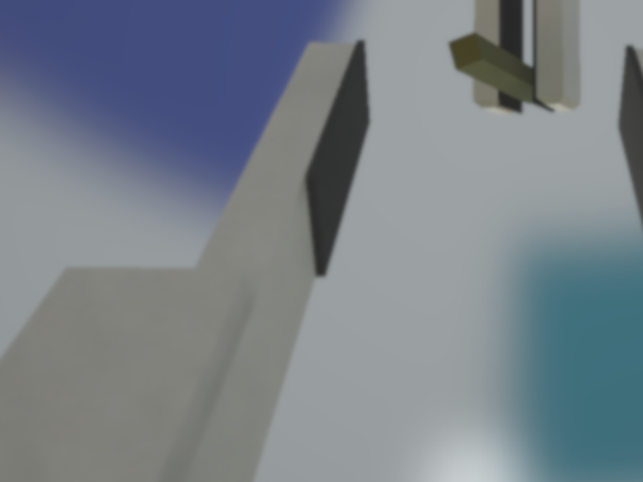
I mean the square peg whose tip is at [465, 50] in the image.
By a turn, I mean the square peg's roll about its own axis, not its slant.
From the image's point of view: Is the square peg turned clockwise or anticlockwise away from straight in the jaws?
Anticlockwise
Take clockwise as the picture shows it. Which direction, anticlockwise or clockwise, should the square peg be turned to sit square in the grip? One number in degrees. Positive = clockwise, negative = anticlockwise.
17
